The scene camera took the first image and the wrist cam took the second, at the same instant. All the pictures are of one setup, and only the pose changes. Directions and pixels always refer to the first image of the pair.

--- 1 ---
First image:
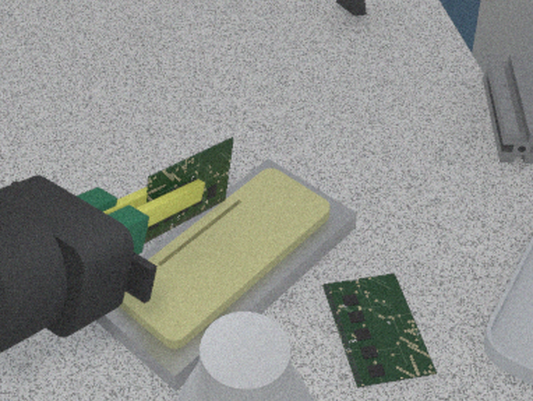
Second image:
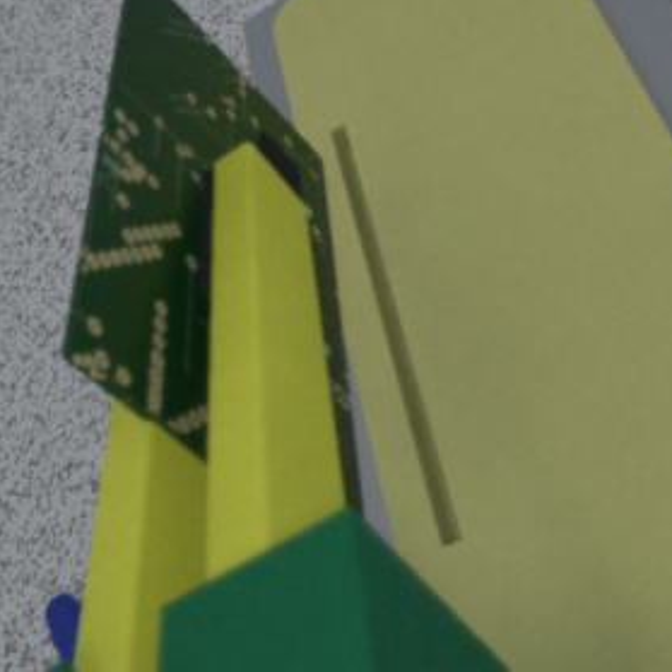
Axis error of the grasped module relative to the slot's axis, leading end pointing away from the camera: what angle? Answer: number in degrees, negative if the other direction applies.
-11

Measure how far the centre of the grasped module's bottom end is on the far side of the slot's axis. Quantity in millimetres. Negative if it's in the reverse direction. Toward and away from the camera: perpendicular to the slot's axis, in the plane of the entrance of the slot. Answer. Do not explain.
-9.8

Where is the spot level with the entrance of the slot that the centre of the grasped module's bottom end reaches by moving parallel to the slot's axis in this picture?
[186, 242]

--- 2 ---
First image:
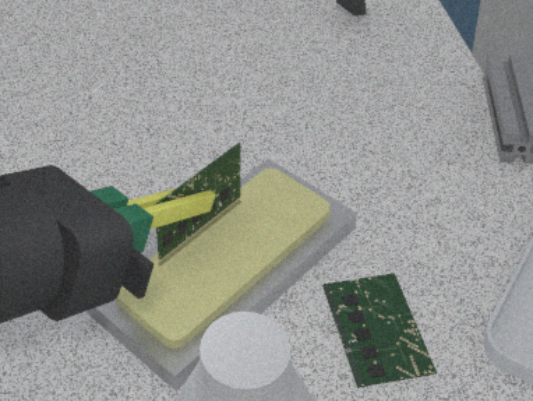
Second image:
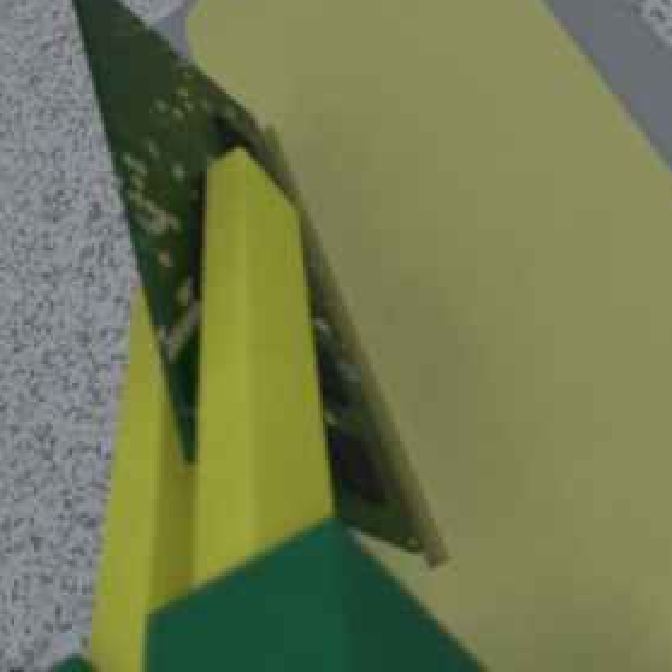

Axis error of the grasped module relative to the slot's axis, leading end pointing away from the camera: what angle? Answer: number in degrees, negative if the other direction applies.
0

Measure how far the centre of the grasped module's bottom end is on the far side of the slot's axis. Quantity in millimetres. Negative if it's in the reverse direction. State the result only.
0.0

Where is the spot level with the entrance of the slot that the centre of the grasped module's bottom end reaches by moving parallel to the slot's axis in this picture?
[201, 231]

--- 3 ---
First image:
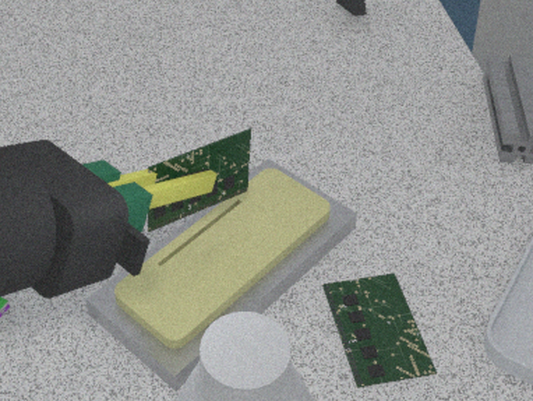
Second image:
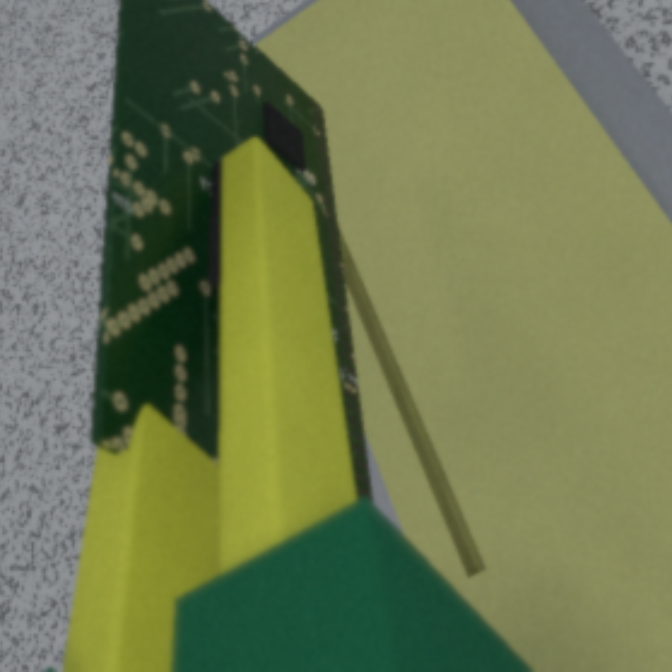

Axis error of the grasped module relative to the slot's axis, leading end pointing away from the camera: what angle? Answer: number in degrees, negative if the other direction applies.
-7

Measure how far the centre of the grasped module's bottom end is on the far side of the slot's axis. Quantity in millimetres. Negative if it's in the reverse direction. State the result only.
-10.6

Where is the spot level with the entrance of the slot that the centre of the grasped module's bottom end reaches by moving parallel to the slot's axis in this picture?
[200, 243]

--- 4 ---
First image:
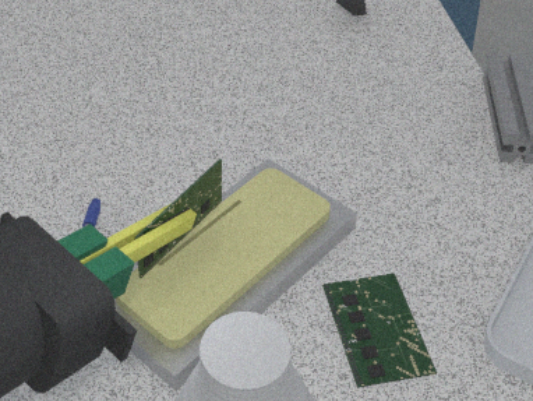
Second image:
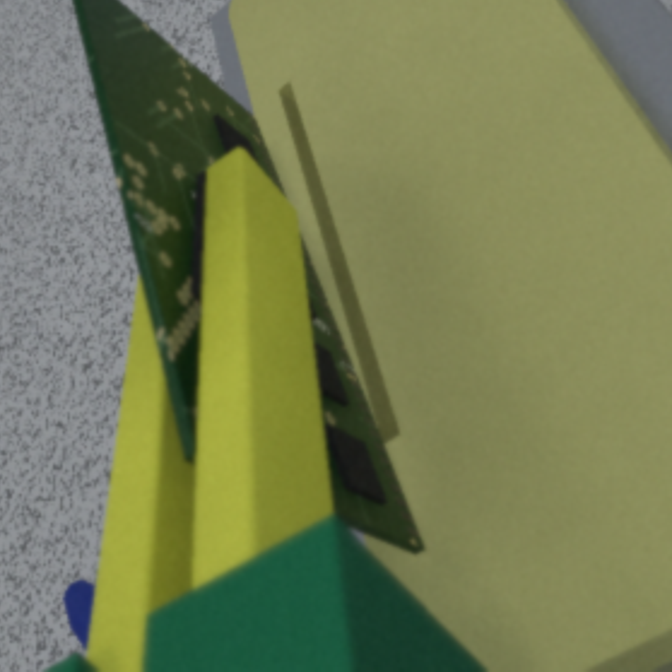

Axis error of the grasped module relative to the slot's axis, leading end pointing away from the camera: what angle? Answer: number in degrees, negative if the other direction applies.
+12

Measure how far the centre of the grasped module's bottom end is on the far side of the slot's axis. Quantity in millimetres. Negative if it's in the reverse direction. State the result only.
-13.1

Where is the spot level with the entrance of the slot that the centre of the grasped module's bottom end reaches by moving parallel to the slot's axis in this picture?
[182, 246]

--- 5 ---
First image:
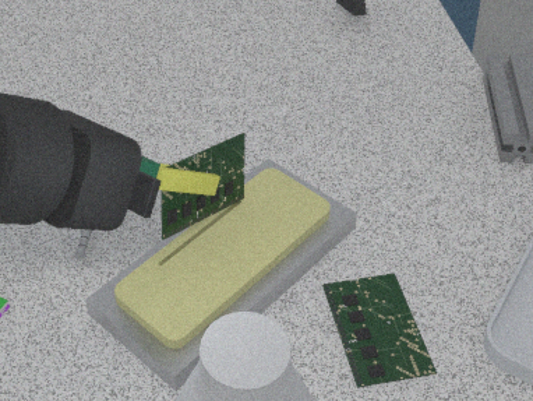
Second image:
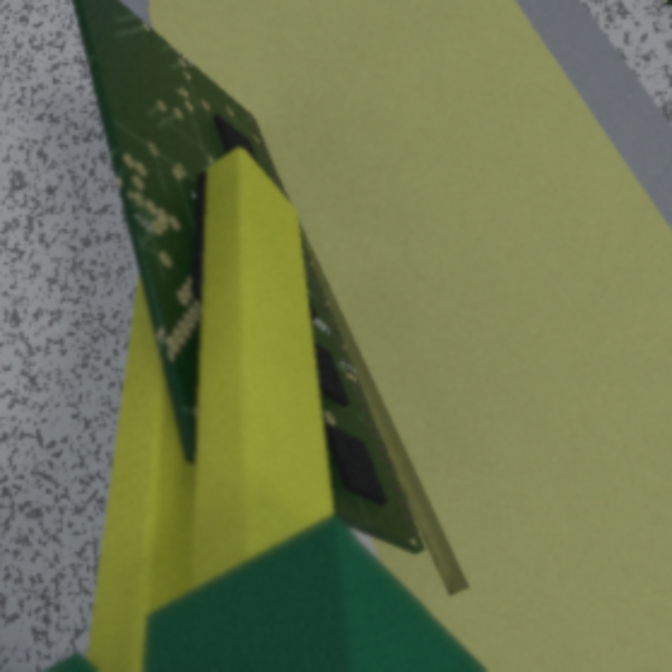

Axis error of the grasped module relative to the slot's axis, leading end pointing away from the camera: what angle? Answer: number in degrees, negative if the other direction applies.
-17

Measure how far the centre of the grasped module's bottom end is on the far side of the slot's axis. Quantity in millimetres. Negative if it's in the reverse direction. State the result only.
+1.5

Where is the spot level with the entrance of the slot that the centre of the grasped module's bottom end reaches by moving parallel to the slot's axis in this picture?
[205, 229]
